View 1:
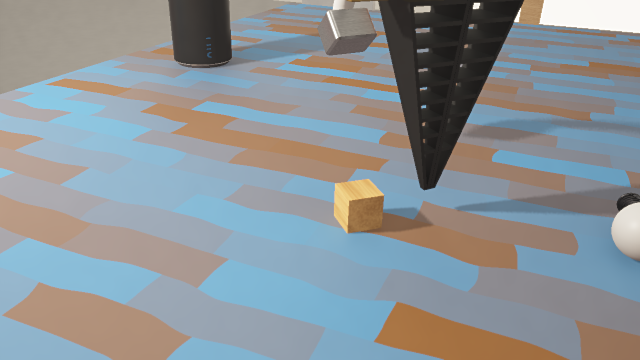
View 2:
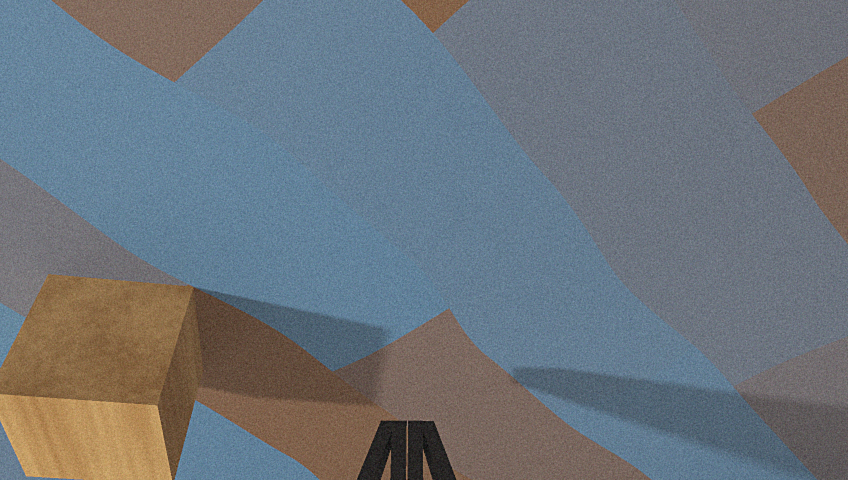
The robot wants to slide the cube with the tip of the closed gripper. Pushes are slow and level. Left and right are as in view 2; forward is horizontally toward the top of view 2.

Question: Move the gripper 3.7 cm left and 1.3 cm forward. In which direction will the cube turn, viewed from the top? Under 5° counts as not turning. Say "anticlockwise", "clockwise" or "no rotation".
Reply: anticlockwise
